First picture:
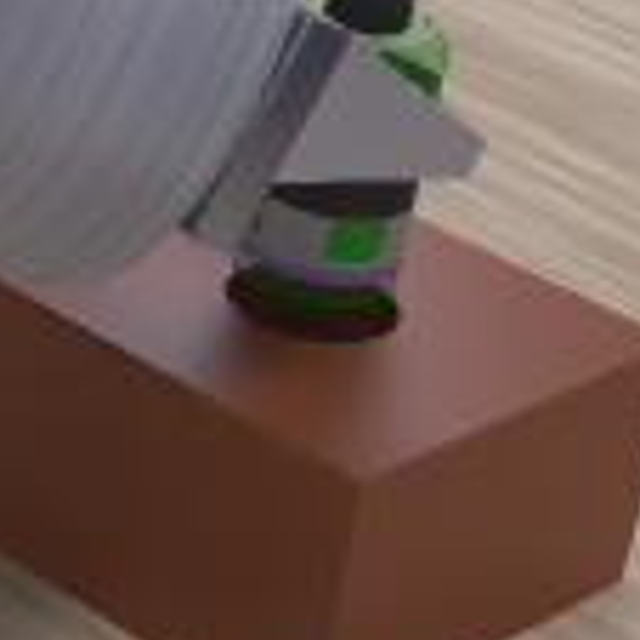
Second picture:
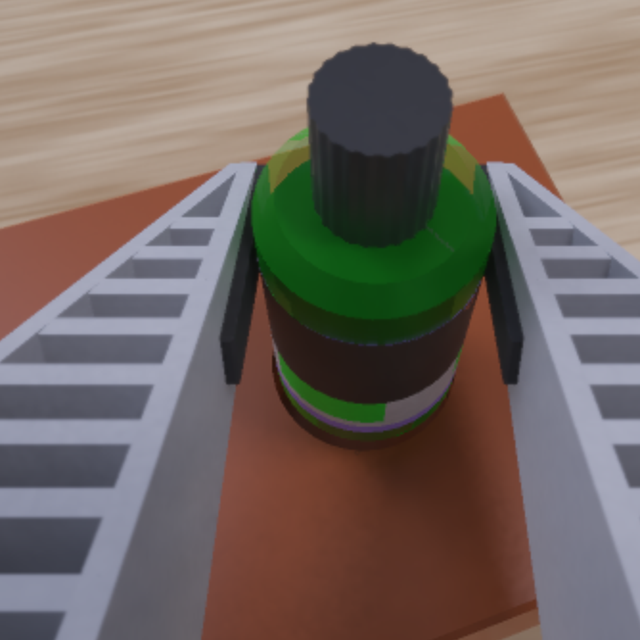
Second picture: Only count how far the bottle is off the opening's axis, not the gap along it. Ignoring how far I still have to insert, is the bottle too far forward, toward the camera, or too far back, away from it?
It's too far forward.
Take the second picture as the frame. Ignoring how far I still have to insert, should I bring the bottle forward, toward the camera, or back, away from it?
I should bring it back.
